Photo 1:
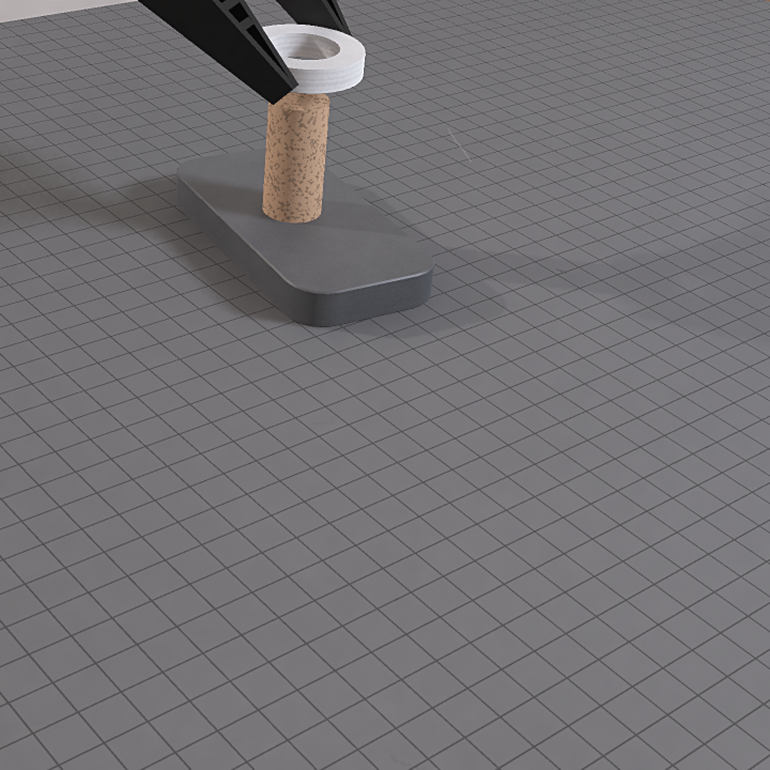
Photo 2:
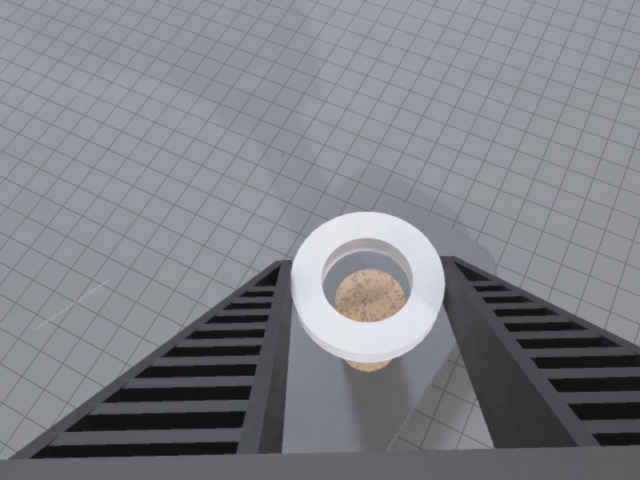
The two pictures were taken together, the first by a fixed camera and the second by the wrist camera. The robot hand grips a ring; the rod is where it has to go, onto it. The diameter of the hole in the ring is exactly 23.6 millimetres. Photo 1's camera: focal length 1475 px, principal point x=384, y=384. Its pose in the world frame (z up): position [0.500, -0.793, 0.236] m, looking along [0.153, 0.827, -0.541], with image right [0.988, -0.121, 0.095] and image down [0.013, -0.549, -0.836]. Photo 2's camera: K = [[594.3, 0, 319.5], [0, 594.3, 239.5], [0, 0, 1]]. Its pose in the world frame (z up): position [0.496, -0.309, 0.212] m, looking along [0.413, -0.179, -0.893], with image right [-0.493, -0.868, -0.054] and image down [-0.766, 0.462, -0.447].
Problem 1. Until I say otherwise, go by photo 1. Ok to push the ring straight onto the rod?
Yes. It's lined up and straight, so guide it straight on.
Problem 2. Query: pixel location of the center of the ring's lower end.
x=301, y=70
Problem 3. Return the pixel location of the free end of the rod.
x=299, y=98
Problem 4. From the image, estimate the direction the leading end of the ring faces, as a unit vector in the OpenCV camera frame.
[-0.09, 0.83, 0.54]
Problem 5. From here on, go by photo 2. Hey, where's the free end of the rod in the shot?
x=369, y=301
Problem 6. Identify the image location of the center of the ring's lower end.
x=366, y=290
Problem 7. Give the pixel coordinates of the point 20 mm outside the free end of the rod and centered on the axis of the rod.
x=371, y=273
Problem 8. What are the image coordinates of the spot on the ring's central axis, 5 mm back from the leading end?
x=366, y=283
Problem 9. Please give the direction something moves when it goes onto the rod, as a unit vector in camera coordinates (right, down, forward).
[0.05, 0.45, 0.89]
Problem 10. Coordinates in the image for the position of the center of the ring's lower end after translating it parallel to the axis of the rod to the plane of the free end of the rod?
x=365, y=302
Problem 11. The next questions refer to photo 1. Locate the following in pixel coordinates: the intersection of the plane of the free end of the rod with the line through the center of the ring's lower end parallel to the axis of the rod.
x=300, y=97
